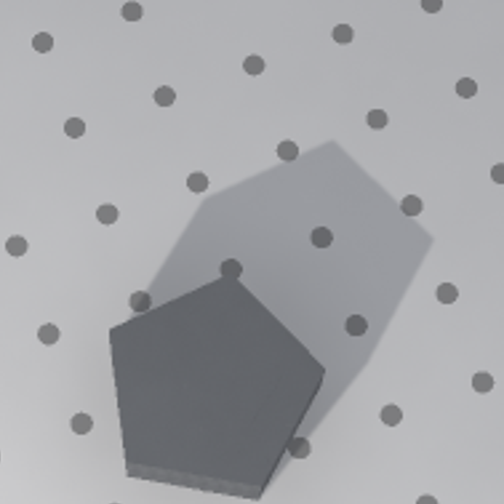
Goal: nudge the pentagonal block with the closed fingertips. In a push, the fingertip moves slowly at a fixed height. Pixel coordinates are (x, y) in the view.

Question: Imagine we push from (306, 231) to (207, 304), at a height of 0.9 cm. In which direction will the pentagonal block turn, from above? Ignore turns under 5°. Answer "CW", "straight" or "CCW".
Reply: CCW
